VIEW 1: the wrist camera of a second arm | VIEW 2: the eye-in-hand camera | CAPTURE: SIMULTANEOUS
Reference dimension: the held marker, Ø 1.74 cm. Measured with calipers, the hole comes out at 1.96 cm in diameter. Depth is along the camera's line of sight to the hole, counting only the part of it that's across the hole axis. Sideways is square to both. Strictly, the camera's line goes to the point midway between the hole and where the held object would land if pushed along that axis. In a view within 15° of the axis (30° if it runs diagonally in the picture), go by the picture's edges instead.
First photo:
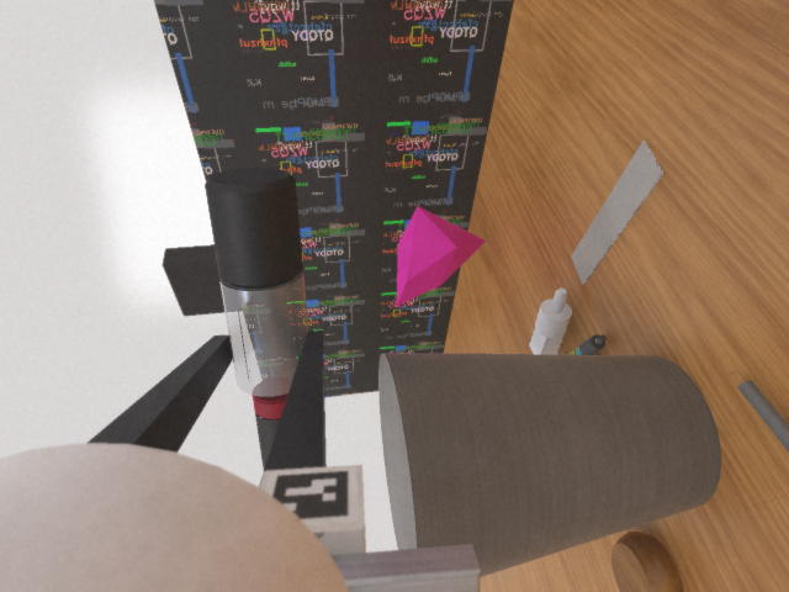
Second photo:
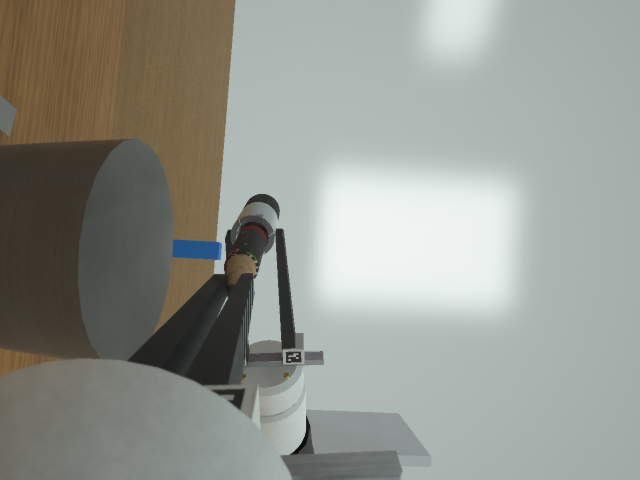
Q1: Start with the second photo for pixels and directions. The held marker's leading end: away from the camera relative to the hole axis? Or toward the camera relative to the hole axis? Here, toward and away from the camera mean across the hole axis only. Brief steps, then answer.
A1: The second photo: leading end at (252, 238), hole at (252, 236)
The first photo: leading end at (274, 388), hole at (274, 374)
Let g be the gap along the axis, d the offset away from the second photo's camera, and s the offset to the right in the second photo
s ≈ 0.3 mm
In the second photo it looks 1.1 mm out along the axis: 0.31 g + 0.95 d = 1.1
In the first photo it looks 5.5 mm out along the axis: 0.83 g + 0.54 d + 0.12 s = 5.5
Solving: g = 7.4 mm, d = -1.3 mm
=> Toward

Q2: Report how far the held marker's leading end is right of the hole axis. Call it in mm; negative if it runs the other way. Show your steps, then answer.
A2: Leading end at (252, 238), hole at (252, 236)
Gap along the axis ≈ 7.3 mm
Pushed straight in, it lands at (253, 235)
Its miss has a component of 0.5 px right
Scale that way ≈ 1.58 px/mm
Offset = 0.5 / 1.58 = 0.3 mm
=> 0.3
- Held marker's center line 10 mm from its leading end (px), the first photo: (277, 409)
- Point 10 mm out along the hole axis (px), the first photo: (277, 395)
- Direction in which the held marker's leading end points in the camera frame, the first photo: [0.00, -0.90, -0.44]
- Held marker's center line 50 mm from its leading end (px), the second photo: (241, 267)
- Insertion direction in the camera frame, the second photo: [-0.05, -0.29, 0.95]
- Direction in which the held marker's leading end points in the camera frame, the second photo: [-0.05, -0.29, 0.95]
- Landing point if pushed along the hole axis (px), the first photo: (272, 372)
